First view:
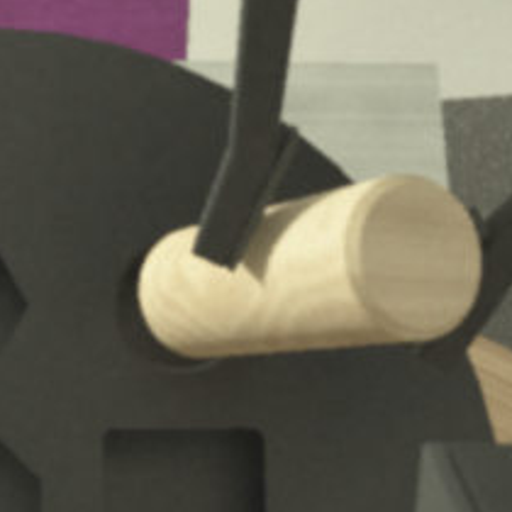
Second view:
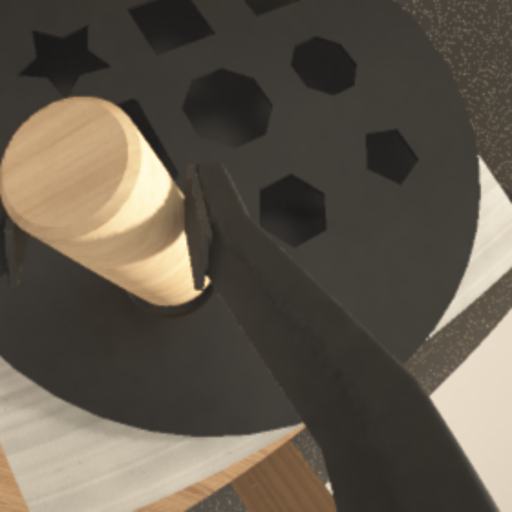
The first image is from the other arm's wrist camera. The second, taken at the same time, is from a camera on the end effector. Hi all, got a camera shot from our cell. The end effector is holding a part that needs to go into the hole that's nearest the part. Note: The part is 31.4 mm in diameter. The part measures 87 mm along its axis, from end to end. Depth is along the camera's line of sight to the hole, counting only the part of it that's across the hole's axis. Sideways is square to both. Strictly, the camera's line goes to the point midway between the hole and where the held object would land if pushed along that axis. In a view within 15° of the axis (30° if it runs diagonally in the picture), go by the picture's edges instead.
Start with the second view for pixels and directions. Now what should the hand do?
Swing the part's tail end 18 degrees right and 11 degrees farther from the camera, pivoting on its tip. Shift the part 1 mm right and 1 mm farther from the camera. Then push it straight in.
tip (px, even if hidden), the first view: (193, 293)
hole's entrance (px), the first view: (179, 305)
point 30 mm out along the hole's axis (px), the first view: (197, 279)
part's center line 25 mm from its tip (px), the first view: (246, 284)
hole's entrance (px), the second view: (170, 270)
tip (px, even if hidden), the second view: (171, 260)
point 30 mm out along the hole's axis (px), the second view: (180, 245)
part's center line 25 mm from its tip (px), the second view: (150, 242)
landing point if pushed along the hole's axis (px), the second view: (166, 272)
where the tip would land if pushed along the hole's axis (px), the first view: (184, 305)
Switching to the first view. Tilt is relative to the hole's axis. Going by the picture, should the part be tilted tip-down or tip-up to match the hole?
tip-down
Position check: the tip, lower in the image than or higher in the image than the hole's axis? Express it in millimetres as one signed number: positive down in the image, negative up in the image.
0
